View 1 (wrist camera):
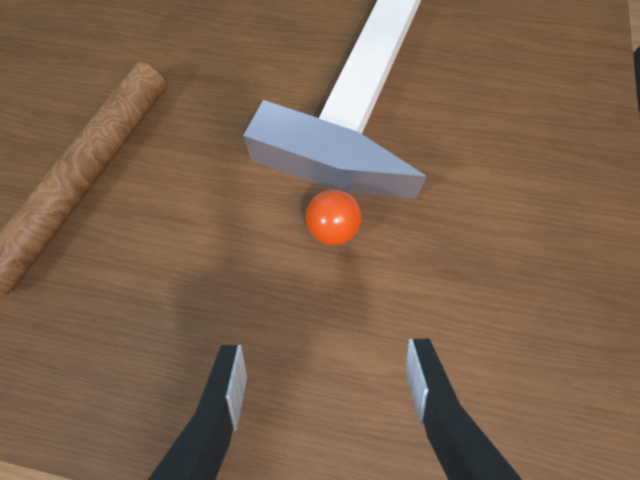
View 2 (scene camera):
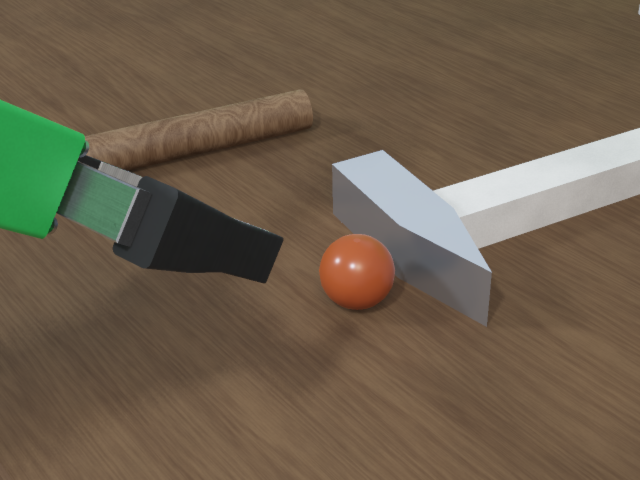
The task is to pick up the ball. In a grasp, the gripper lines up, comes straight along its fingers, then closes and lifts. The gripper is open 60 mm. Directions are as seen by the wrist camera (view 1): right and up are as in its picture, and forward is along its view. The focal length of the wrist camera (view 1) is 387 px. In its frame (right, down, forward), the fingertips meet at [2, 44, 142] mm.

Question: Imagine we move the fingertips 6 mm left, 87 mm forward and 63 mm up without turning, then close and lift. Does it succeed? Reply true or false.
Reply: true
